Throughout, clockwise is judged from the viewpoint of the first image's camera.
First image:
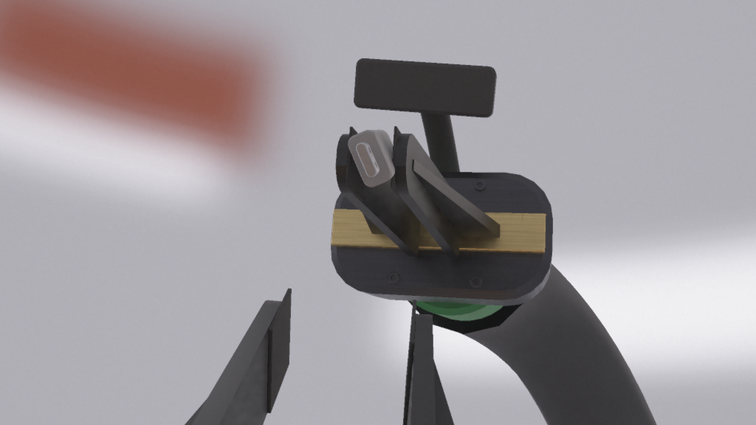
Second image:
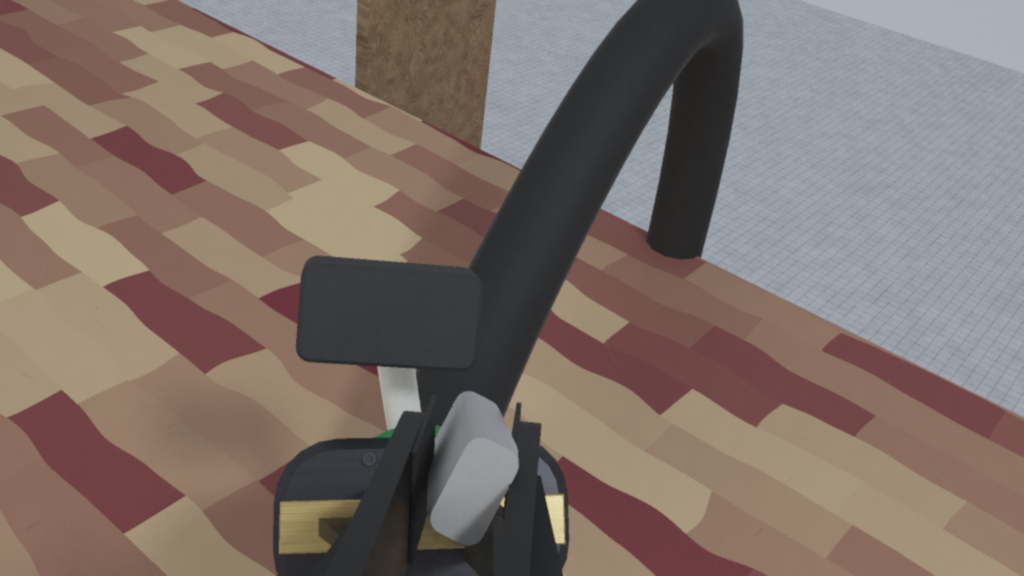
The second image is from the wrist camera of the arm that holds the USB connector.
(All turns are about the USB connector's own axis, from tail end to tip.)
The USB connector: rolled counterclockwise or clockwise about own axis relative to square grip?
counterclockwise
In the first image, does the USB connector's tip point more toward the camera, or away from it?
toward
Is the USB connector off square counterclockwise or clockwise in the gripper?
counterclockwise
